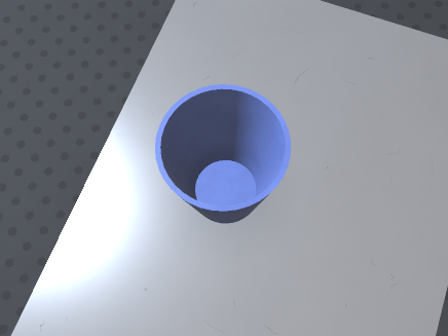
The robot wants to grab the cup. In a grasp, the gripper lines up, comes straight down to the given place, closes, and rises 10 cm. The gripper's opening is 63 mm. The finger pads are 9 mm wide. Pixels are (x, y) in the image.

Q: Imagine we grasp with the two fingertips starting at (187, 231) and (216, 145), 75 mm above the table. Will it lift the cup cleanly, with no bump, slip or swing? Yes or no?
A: Yes
